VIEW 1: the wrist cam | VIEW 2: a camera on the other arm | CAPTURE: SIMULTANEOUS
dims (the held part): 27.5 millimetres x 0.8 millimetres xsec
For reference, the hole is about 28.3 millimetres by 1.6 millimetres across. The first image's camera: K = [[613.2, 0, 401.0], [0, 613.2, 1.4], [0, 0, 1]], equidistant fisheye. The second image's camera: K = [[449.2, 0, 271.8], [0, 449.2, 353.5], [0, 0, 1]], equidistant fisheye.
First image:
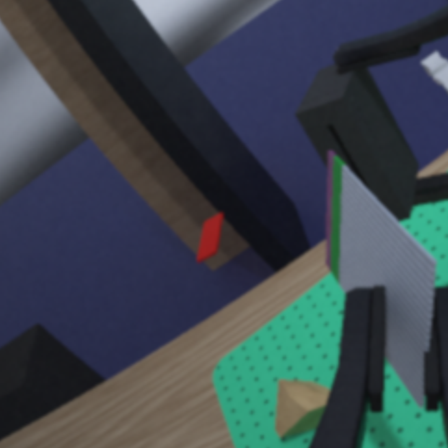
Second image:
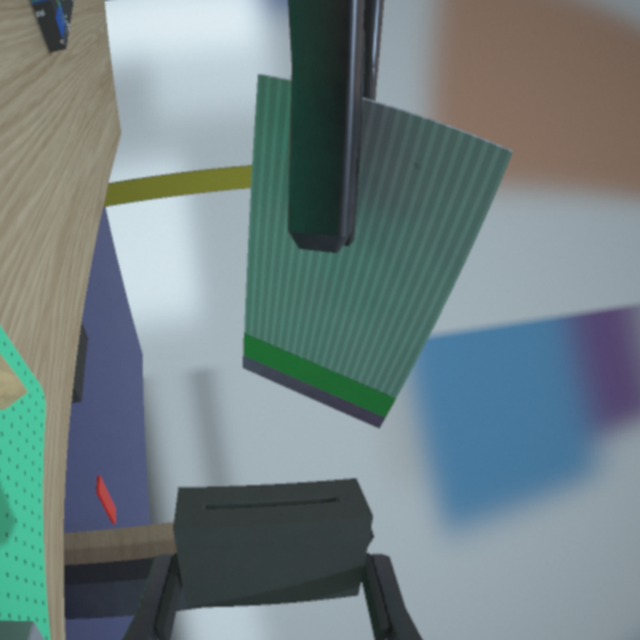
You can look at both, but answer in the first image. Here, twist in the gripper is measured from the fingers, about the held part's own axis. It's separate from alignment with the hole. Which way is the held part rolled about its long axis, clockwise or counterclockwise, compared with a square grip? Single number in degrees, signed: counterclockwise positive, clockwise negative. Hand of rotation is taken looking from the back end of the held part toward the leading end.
-4
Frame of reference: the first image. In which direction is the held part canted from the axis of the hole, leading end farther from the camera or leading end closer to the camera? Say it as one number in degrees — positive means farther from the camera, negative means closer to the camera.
24
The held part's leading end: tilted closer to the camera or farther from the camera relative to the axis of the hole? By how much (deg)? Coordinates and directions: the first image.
Farther, 24°
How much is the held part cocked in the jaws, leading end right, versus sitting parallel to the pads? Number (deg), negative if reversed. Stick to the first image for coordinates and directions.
-22
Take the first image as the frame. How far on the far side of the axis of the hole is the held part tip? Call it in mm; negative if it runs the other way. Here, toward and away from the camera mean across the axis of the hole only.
-6.5
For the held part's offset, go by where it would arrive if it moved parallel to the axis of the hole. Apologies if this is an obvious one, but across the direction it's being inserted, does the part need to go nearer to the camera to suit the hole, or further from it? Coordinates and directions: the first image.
further
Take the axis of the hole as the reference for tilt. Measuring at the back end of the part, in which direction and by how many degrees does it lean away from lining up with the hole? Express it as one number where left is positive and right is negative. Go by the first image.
-23°
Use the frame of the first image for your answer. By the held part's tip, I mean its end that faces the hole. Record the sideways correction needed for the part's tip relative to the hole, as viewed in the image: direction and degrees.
Right, 23°
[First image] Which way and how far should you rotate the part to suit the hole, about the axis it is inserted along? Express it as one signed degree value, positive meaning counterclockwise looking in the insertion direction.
+30°
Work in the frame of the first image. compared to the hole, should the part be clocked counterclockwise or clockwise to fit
counterclockwise
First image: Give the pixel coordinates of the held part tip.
[328, 209]
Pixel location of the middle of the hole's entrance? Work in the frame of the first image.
[354, 169]
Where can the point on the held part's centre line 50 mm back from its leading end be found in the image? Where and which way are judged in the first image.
[419, 330]
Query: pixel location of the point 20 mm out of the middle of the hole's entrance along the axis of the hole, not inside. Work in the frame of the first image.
[338, 216]
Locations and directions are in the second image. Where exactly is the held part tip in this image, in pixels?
[310, 396]
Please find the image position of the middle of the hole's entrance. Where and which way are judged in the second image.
[271, 503]
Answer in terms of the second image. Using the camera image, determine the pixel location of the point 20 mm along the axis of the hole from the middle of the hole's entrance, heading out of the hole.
[272, 420]
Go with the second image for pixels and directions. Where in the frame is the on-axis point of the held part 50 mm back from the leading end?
[375, 130]
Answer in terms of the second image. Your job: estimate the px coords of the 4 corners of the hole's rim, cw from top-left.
[204, 503], [336, 496], [338, 500], [204, 508]
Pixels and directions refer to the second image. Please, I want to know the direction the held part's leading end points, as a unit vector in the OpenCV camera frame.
[-0.07, 0.61, 0.79]
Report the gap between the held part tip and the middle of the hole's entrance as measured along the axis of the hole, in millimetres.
25.9 mm
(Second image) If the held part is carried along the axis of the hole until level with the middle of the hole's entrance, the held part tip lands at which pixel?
[304, 508]
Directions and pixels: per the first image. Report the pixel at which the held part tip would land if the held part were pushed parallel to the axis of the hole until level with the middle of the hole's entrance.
[350, 146]
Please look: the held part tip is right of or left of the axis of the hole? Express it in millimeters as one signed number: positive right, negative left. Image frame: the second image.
7.0
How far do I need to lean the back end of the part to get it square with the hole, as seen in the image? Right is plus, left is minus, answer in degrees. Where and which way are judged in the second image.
-5°
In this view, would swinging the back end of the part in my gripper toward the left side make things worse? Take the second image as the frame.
No
